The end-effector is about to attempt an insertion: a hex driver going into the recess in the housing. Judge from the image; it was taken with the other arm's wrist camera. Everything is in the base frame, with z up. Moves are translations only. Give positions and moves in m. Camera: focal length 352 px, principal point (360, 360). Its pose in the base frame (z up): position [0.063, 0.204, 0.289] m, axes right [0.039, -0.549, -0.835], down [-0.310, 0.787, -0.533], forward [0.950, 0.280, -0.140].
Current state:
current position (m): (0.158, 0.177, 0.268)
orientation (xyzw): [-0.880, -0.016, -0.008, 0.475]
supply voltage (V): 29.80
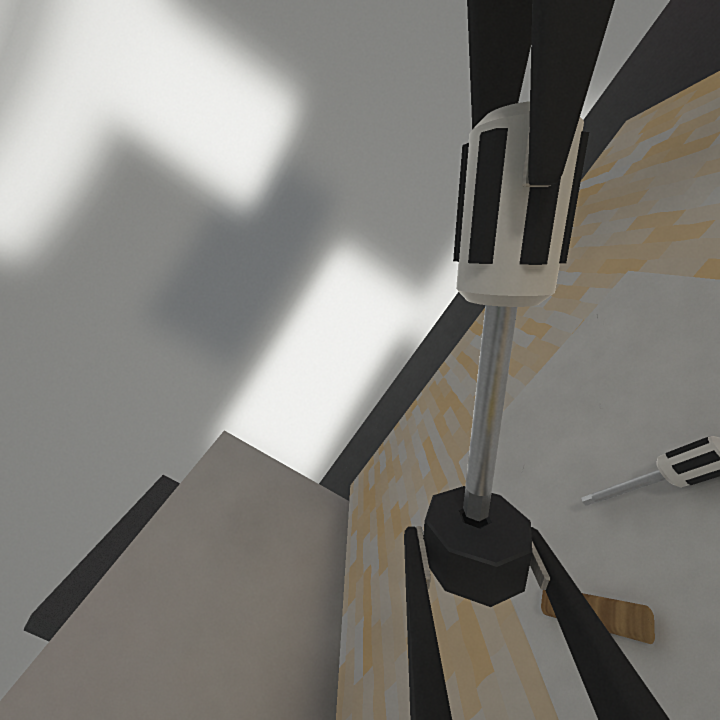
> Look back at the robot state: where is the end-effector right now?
(0.158, 0.177, 0.268)
